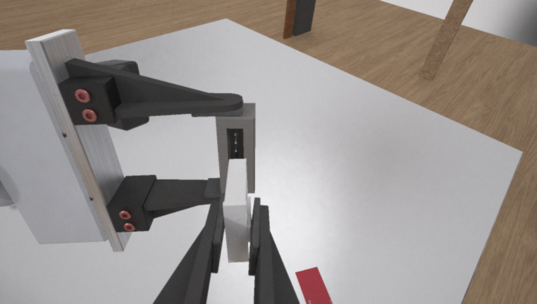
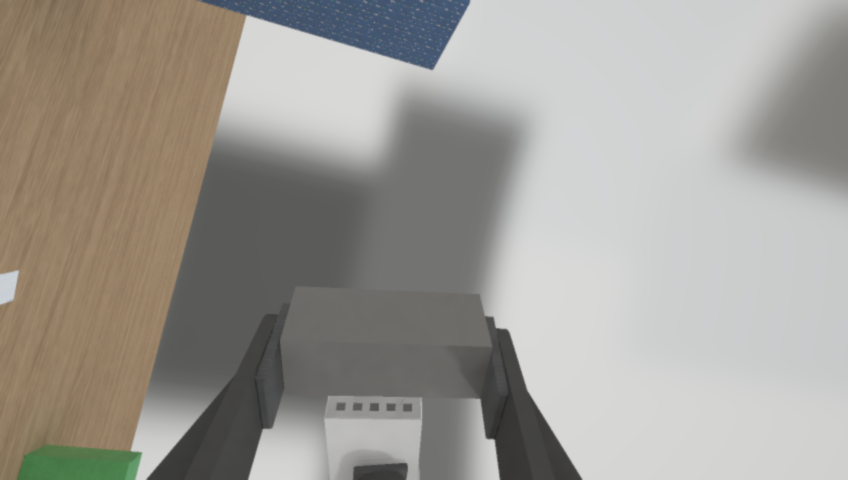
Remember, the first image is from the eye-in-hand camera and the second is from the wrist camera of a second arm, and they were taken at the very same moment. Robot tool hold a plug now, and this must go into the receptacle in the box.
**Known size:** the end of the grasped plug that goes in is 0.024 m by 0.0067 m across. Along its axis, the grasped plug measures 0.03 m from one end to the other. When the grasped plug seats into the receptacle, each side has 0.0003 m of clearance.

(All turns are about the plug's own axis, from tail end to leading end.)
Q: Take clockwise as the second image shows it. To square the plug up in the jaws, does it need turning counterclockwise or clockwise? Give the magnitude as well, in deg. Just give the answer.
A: counterclockwise, 7 degrees

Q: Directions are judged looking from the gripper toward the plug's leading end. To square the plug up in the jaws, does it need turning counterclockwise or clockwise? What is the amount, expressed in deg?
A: clockwise, 7 degrees

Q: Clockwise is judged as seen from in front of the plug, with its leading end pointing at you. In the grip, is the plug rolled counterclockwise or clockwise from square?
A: clockwise
